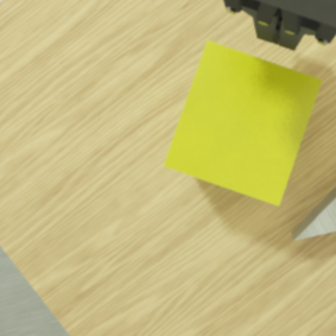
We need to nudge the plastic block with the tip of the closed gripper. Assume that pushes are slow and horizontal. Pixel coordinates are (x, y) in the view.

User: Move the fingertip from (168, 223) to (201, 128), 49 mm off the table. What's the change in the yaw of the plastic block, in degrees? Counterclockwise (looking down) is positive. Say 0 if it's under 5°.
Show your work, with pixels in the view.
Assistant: In the view, it goes mostly up.
The center of mass is at (245, 126).
The push's line passes left of the center of mass.
Pushing up, left of the center of mass, turns it clockwise.
Answer: -19
